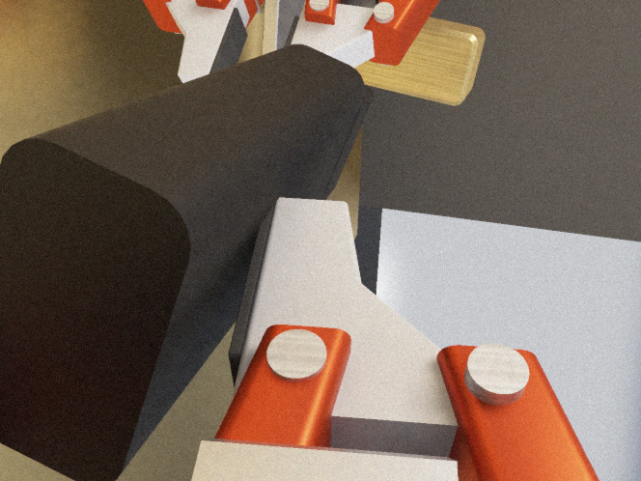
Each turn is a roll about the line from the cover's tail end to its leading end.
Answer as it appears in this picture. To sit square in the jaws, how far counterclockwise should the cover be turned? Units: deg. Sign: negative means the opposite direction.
20
